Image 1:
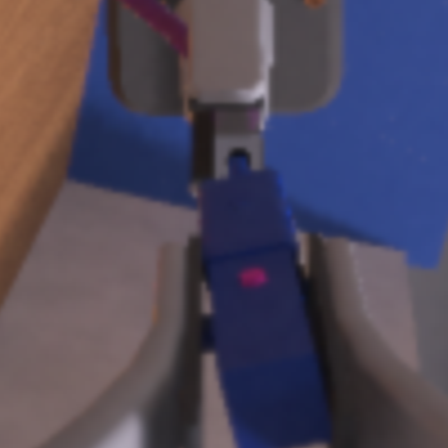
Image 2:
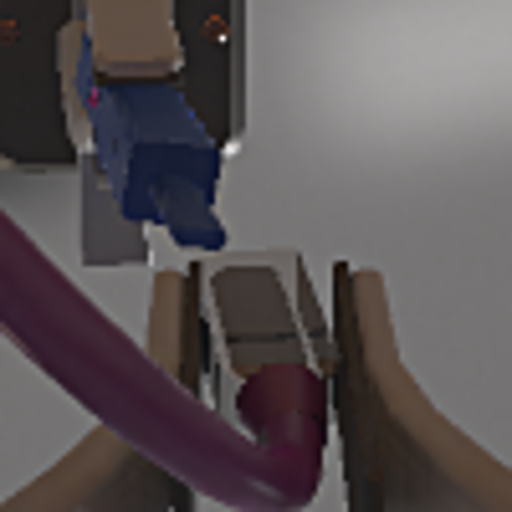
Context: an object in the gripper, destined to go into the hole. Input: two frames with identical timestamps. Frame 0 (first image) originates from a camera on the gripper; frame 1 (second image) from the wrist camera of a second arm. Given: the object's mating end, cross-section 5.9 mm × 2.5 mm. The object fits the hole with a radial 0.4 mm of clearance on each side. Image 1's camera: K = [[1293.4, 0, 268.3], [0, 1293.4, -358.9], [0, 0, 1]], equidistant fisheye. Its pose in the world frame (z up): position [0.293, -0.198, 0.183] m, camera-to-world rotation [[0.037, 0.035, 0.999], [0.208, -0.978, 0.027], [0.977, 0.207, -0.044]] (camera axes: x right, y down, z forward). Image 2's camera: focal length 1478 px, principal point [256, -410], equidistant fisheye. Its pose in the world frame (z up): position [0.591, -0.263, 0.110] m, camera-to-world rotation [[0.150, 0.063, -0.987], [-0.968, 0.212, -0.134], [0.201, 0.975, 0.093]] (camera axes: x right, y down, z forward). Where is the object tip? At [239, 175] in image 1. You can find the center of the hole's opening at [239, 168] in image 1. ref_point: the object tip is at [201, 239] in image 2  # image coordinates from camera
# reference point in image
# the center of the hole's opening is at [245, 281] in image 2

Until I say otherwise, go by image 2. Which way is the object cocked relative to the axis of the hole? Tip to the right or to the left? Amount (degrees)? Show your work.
Tip at [201, 239]
50 mm back along its center line: [127, 100]
If it were straight, that would be at [164, 90]
The difference has a component of 38.7 px to the left
At about 7.39 px/mm, that's 38.7 / 7.39 = 5.2 mm
Its rear end leans asin(5.2 / 50) = 6° that way, so its tip points to the right
Final answer: Right, 6°
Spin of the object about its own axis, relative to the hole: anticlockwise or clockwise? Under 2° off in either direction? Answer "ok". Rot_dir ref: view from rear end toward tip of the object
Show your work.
Across its tip, its midline runs from [173, 236] to [228, 241]
Matched to the hole, that would run from [173, 241] to [228, 237]
So it's rolled about 11° anticlockwise
Final answer: Anticlockwise
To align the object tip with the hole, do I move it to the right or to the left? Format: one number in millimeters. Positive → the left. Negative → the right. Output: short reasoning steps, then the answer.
Tip at [201, 239], hole at [245, 281]
Gap along the axis ≈ 10.4 mm
Pushed straight in, it lands at [211, 282]
Its miss has a component of 32.4 px to the left
Scale that way ≈ 10.34 px/mm
Offset = 32.4 / 10.34 = 3.1 mm
Final answer: -3.1
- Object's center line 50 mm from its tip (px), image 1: [262, 321]
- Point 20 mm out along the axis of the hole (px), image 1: [242, 227]
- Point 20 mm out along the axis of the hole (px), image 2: [221, 203]
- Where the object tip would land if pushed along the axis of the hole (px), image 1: [238, 147]
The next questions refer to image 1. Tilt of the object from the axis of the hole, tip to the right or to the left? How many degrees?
Left, 2°
